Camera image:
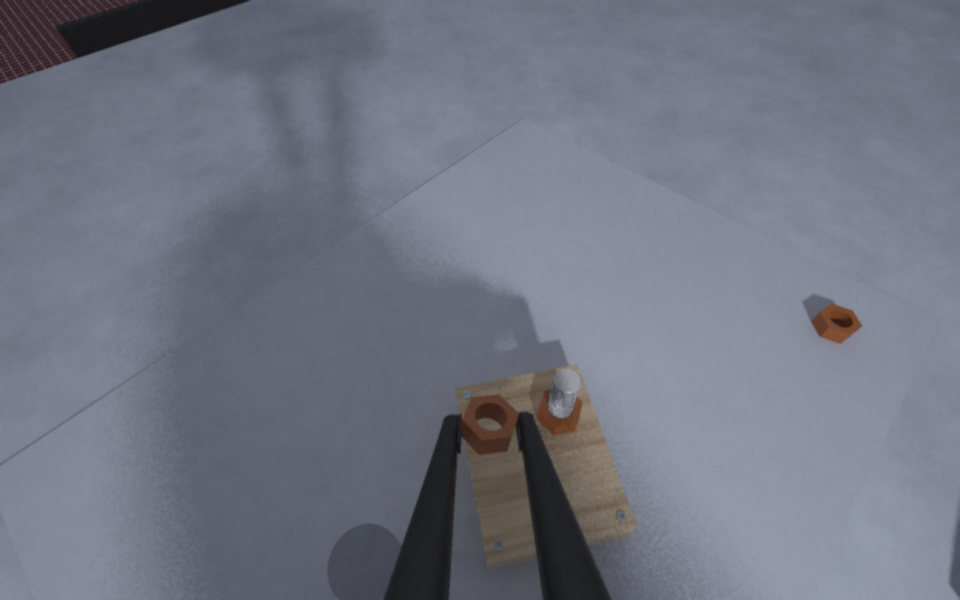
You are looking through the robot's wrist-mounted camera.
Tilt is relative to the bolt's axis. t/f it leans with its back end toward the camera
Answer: false
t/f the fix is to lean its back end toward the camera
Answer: true
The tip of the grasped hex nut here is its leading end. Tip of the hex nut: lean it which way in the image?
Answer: Right
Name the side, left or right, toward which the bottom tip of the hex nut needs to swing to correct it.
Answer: right
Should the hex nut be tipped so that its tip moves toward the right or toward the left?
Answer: Its tip should move toward the right.
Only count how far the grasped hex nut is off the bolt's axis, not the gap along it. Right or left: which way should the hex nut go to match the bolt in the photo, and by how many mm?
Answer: Right, 29.4 mm
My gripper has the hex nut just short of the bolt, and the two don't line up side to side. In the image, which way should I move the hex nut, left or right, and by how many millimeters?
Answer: Right, 29.4 mm
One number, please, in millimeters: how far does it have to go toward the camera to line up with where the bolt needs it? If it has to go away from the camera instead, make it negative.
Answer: -30.6 mm
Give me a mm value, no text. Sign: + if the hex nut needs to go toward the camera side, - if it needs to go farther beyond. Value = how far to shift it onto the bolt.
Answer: -30.6
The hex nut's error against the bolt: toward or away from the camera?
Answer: Toward
